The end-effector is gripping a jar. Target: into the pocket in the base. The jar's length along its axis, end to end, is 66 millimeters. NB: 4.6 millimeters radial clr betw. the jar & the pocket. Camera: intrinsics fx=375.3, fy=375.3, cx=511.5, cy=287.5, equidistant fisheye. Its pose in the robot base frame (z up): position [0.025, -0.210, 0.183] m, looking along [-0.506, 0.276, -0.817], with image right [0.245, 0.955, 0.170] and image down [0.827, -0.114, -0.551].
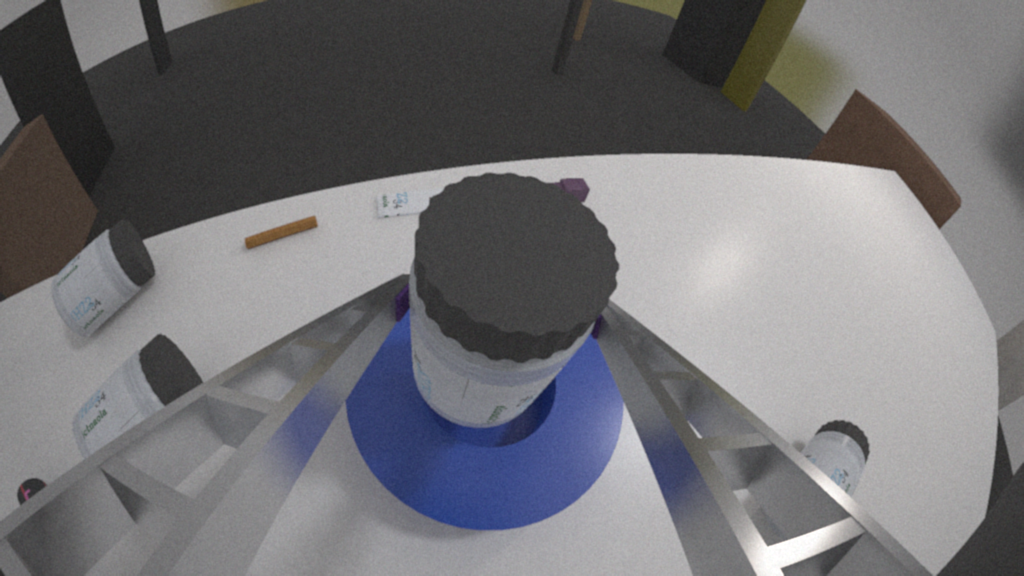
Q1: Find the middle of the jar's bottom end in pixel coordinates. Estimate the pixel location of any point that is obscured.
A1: (477, 366)
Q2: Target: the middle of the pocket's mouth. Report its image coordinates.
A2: (489, 379)
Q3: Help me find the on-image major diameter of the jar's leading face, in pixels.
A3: 115 px
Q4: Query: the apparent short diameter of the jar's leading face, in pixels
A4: 104 px
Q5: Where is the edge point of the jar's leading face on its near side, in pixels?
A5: (460, 420)
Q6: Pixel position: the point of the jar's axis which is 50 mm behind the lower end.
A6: (505, 286)
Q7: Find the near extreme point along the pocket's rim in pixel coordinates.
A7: (471, 444)
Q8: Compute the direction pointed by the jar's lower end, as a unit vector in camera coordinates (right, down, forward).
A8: [-0.21, 0.55, 0.81]
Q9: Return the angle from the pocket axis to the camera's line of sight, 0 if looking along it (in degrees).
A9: 21 degrees
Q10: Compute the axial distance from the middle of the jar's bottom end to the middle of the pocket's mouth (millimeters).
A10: 15.7 mm
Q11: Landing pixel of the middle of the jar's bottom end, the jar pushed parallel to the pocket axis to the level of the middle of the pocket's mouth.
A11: (473, 381)
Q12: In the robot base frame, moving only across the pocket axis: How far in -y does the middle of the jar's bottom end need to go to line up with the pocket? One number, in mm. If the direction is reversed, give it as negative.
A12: -6.3
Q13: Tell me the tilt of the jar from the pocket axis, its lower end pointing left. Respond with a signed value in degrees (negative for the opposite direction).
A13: 2
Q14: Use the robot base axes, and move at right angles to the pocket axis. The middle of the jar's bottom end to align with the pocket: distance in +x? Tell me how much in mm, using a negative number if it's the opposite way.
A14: 0.3
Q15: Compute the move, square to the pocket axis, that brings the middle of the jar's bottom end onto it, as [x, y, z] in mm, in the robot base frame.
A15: [0.3, 6.3, 0.0]
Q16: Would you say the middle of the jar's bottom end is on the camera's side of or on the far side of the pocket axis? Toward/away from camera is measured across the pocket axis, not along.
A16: Camera's side
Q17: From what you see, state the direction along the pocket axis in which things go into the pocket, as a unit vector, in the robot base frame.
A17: [0.00, 0.00, -1.00]
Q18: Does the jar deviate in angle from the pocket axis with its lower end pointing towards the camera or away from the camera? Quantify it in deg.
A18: Towards, 1 degree
